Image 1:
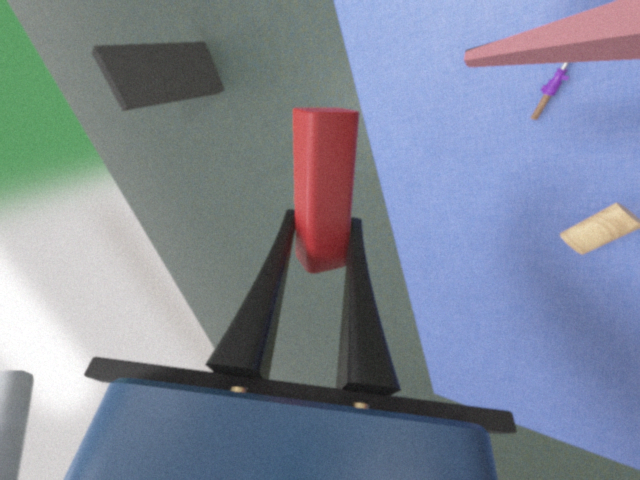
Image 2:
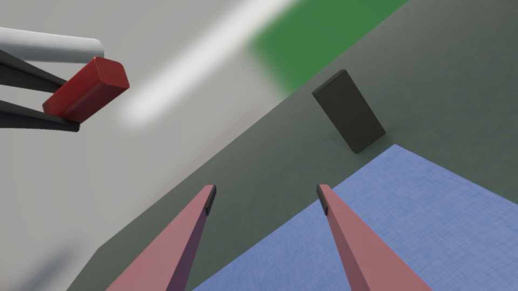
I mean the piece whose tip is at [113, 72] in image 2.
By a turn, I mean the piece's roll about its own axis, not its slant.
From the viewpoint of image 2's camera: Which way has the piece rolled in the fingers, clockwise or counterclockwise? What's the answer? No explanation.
Counterclockwise
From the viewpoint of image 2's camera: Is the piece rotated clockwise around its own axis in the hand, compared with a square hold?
No
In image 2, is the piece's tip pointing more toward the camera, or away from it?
Toward
